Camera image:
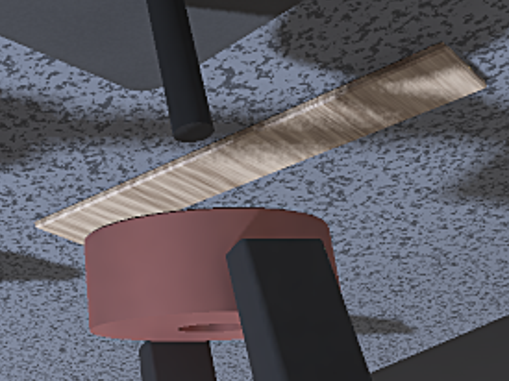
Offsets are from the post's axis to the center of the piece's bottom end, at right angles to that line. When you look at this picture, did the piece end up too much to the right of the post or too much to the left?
left

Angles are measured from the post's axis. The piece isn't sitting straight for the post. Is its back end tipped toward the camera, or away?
Away

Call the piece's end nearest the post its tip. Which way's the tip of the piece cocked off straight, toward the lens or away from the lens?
Toward

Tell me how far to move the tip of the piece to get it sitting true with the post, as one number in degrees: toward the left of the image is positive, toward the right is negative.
4°

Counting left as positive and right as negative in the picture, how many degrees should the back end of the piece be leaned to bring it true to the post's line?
-4°

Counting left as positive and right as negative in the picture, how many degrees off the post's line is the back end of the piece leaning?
4°

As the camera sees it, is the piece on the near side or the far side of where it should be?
the far side

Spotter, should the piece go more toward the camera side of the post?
Yes

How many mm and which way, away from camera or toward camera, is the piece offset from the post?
2 mm away from the camera.
